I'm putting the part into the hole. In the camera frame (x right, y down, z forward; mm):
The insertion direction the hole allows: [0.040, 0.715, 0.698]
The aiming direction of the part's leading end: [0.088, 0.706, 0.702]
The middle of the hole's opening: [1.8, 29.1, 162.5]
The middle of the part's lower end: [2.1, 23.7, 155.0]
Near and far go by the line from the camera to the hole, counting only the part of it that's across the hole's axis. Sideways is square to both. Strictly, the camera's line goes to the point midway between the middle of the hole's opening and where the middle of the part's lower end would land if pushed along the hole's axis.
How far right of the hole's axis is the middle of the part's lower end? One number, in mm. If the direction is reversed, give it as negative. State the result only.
1
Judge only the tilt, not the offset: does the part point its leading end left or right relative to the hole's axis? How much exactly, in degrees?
right, 3°
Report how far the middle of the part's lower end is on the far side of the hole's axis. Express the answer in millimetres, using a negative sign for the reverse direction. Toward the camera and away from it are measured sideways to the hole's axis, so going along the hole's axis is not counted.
-2
